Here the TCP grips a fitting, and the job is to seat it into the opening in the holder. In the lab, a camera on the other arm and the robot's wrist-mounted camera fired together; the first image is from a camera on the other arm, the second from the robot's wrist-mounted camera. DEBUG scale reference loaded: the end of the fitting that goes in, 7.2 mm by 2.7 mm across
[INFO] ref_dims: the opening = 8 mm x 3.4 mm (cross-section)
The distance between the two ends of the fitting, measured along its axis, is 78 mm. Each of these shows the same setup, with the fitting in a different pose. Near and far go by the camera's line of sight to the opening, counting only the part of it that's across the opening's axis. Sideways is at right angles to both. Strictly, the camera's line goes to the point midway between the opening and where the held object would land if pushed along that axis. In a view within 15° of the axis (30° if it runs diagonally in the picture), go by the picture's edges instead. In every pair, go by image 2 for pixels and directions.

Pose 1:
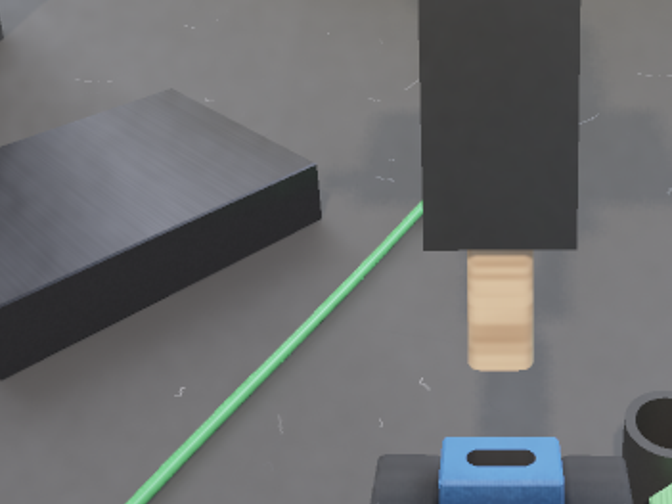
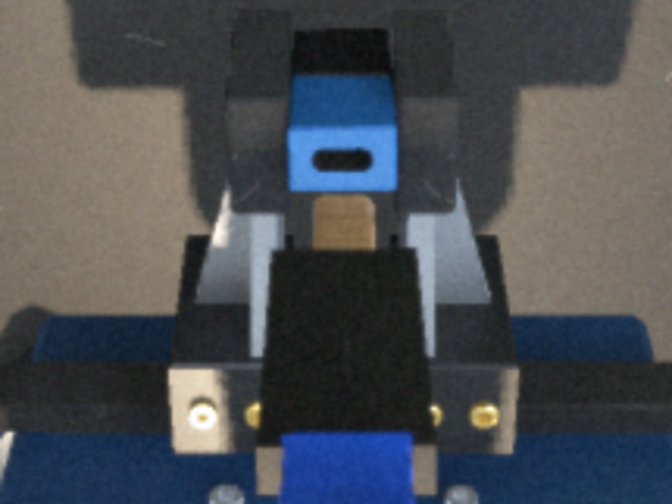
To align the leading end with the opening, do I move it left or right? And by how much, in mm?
0.0 mm
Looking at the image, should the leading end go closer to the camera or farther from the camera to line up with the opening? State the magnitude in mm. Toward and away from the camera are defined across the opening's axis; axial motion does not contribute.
0.0 mm
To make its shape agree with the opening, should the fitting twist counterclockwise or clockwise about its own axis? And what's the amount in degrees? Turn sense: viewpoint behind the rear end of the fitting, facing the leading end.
0 degrees
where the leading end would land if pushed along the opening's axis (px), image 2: [342, 160]
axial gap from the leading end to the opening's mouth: 11.5 mm

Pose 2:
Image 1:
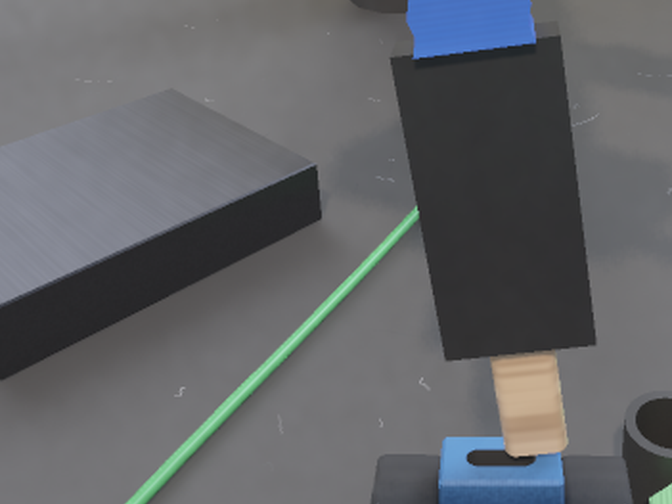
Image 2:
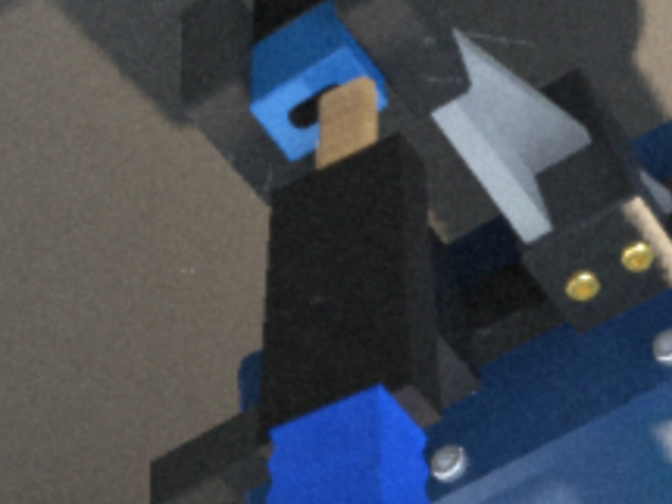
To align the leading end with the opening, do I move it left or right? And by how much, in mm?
left, 3.4 mm
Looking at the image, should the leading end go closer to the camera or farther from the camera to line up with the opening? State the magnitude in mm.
farther, 2.2 mm
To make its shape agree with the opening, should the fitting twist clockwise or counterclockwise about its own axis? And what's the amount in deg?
counterclockwise, 1 degree
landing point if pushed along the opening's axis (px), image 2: [346, 88]
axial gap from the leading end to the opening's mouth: 1.3 mm

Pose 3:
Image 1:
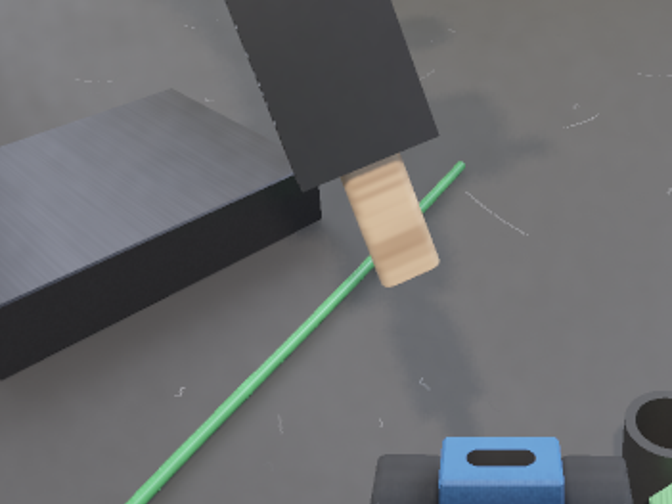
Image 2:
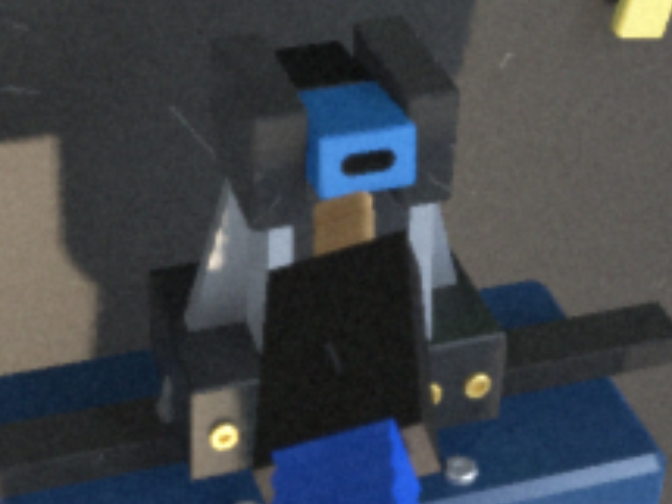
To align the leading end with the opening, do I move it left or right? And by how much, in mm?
right, 5.8 mm
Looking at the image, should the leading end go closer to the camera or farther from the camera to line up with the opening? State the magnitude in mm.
farther, 10.0 mm
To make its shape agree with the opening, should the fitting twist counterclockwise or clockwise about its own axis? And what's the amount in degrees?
clockwise, 18 degrees
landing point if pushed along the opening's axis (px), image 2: [295, 136]
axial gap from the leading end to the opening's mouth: 20.0 mm
